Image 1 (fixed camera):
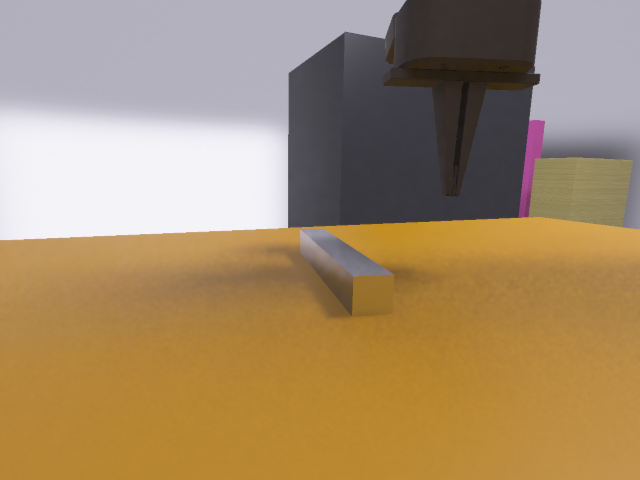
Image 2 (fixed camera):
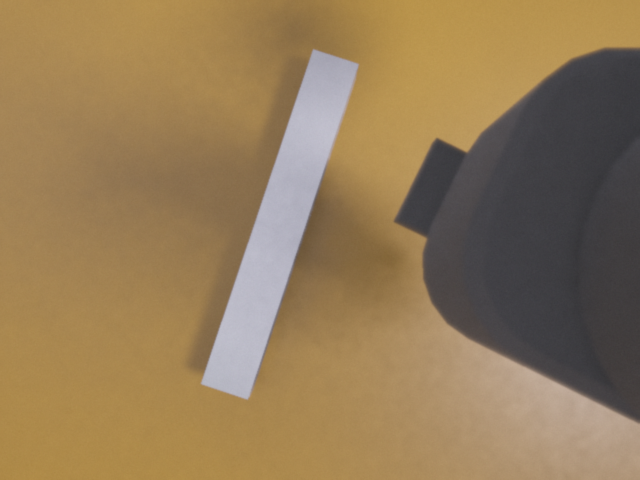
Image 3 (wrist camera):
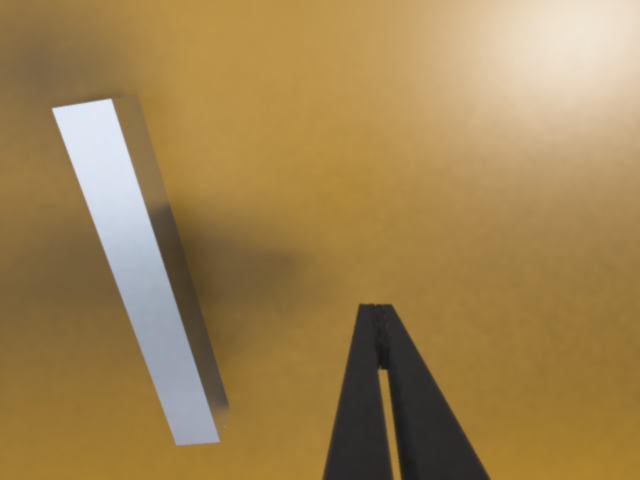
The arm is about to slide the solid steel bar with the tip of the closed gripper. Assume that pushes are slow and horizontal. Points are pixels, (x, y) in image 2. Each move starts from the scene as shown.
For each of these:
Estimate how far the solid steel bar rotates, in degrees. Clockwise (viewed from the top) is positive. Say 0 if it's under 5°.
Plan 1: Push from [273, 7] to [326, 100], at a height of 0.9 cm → 11
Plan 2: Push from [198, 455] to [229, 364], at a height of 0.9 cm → 0
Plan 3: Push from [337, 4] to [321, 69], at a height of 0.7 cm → 0
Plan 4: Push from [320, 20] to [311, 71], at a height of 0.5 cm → 0
